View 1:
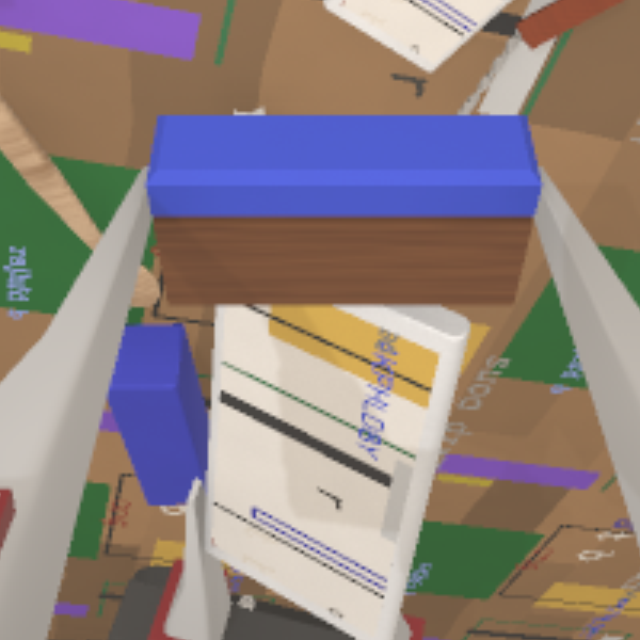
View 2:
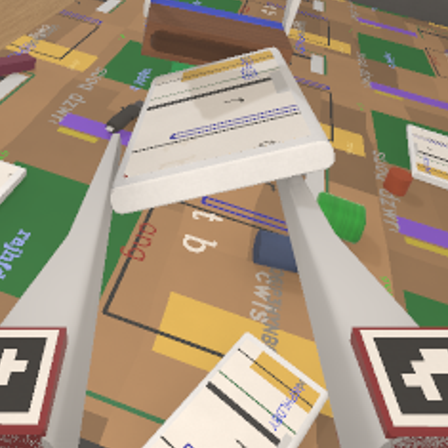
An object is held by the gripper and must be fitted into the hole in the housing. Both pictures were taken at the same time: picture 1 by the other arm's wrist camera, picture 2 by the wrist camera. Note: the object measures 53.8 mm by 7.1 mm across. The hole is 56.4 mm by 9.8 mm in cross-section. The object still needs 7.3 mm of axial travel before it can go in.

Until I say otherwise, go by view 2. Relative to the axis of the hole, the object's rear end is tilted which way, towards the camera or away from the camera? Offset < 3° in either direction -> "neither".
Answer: Towards
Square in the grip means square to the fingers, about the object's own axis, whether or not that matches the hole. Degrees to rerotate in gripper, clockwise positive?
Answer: +15°
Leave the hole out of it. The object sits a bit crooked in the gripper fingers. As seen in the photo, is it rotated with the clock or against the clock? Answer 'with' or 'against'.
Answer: against
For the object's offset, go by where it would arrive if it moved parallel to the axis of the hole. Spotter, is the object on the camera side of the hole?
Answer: No
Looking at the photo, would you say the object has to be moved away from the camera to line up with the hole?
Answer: No
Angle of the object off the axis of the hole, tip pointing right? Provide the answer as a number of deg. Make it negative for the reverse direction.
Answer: +1
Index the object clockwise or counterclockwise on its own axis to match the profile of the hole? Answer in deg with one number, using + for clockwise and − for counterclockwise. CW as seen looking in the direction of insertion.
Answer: +28
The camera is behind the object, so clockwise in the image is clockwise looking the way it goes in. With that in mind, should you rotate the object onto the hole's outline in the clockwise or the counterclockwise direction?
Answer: Rotate it in the clockwise direction.
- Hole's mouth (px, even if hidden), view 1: (340, 270)
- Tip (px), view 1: (340, 274)
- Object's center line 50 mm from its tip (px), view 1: (316, 442)
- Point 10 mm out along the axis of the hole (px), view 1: (339, 302)
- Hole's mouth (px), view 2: (216, 53)
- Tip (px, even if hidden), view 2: (215, 70)
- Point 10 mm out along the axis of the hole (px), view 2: (218, 63)
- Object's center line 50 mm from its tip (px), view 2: (216, 106)
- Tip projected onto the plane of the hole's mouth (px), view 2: (214, 62)
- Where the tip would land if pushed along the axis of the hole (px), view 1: (340, 251)
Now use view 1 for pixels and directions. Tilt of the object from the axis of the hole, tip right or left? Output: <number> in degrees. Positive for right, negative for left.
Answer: +5
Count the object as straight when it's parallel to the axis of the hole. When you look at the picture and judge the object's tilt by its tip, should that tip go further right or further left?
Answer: The tip should go further left.
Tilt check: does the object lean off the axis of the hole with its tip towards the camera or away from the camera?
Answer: Away
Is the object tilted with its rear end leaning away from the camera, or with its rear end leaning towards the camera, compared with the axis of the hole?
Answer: Towards
